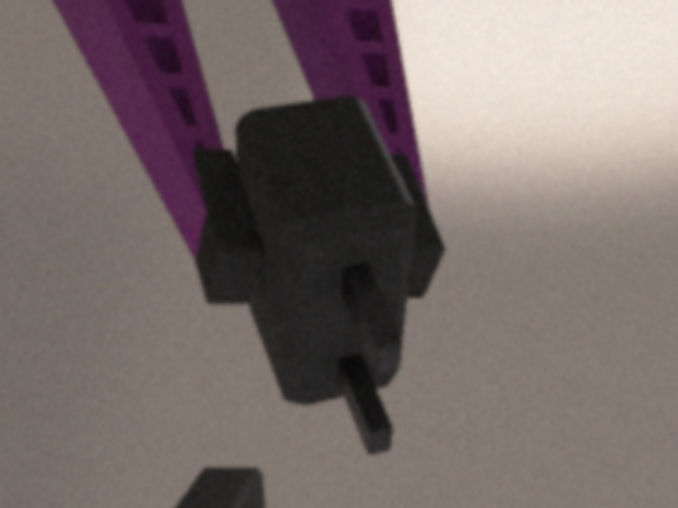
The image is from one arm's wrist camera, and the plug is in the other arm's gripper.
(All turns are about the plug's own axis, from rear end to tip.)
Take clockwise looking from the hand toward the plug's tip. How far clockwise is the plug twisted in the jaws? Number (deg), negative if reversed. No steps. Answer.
12
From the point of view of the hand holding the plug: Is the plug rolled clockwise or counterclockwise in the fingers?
Clockwise
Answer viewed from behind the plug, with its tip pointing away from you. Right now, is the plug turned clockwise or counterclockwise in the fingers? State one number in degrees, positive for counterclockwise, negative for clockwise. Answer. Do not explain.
-12
